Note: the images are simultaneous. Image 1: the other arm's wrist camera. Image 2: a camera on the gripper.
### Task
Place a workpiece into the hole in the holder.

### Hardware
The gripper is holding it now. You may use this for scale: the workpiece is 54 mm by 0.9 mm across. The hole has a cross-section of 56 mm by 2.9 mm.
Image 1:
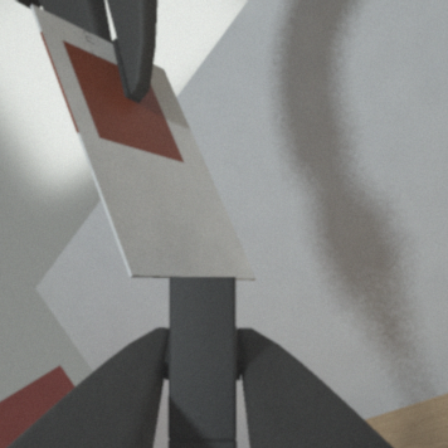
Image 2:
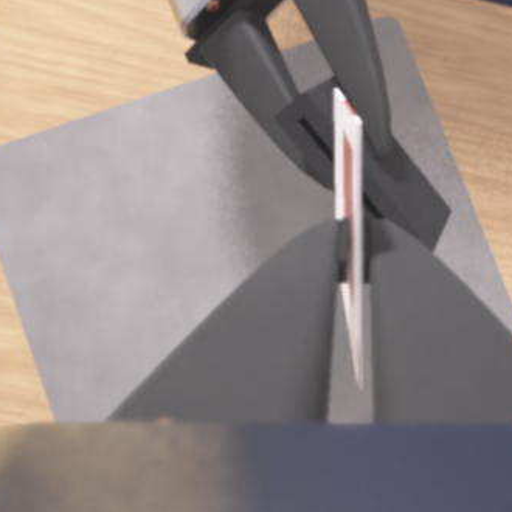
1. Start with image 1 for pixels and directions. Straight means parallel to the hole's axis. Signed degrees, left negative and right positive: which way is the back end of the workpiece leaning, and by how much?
-21.3°
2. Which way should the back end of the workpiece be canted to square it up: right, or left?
It should be canted right.
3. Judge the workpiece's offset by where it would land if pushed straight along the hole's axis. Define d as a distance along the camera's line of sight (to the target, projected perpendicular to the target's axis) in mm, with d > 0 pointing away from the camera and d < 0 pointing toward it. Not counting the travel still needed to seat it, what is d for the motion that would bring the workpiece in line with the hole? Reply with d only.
7.0
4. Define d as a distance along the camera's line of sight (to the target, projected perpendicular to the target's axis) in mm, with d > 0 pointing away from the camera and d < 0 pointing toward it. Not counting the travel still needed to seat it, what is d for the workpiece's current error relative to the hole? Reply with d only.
-7.0
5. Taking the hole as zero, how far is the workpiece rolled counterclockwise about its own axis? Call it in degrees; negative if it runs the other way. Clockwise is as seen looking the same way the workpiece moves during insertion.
-39.4
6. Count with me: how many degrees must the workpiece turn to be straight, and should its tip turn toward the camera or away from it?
9.3 degrees, away from the camera.
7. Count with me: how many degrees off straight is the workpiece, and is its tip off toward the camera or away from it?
9.3 degrees, toward the camera.
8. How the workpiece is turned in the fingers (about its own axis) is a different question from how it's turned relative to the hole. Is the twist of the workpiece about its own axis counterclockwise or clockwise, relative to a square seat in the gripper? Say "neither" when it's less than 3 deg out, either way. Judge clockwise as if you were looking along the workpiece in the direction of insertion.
neither
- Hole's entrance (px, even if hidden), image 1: [204, 297]
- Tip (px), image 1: [202, 278]
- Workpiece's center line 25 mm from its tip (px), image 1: [171, 202]
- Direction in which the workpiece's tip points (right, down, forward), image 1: [0.36, 0.89, -0.26]
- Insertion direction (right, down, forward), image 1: [0.00, 0.99, -0.13]
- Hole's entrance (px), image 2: [353, 185]
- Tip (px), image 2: [336, 172]
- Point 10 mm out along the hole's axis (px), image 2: [343, 195]
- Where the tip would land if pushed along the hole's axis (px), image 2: [340, 168]
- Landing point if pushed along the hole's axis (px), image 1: [202, 293]
